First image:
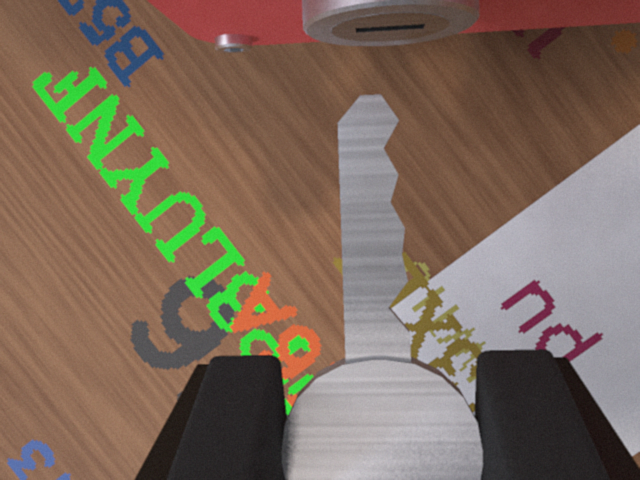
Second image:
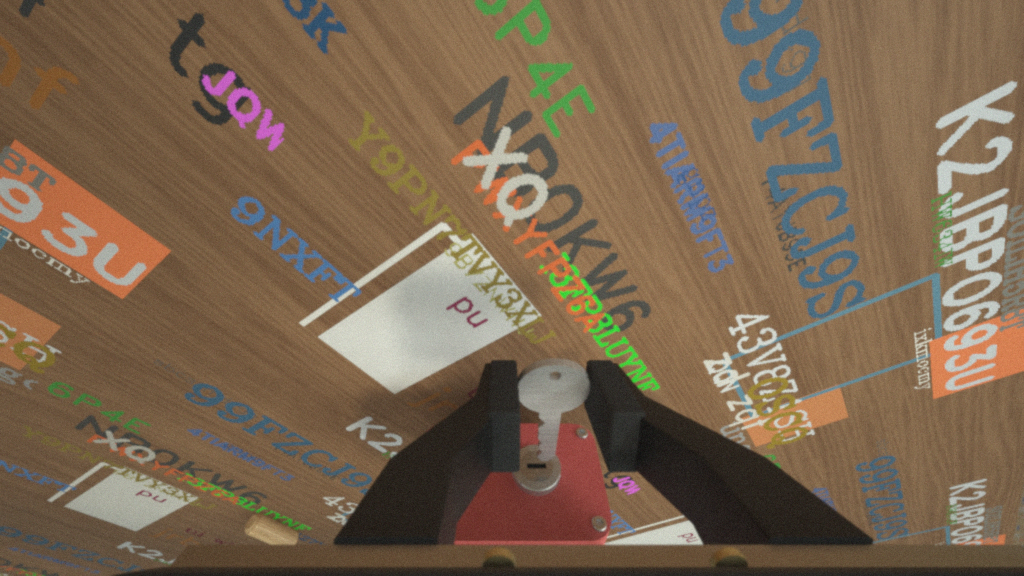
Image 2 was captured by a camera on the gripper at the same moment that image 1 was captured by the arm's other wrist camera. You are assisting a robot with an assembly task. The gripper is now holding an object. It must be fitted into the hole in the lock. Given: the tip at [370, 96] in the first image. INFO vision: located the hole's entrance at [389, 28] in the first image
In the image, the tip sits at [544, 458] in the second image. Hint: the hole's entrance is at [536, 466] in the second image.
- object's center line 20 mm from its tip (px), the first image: [375, 267]
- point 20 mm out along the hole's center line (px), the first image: [395, 200]
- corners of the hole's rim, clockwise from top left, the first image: [355, 27], [425, 23], [423, 28], [356, 32]
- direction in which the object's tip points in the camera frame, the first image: [-0.04, -1.00, -0.09]
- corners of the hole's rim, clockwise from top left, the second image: [526, 463], [545, 463], [546, 468], [527, 468]
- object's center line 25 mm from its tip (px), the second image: [548, 419]
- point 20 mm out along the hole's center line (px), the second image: [539, 437]
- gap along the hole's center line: 7.9 mm
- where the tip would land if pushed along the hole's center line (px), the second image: [543, 469]
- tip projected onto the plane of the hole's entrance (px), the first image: [368, 26]
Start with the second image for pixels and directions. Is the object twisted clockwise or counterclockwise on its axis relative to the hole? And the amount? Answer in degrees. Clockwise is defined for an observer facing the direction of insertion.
0°
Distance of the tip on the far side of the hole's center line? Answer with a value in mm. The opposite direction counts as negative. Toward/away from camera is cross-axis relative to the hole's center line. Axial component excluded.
-0.9
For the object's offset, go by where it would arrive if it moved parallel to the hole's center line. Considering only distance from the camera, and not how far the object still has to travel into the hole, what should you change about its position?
Move it farther from the camera
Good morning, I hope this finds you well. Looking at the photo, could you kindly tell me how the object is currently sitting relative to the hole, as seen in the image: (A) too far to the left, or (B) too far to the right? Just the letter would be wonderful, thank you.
B
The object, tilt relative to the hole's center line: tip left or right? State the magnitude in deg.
0°
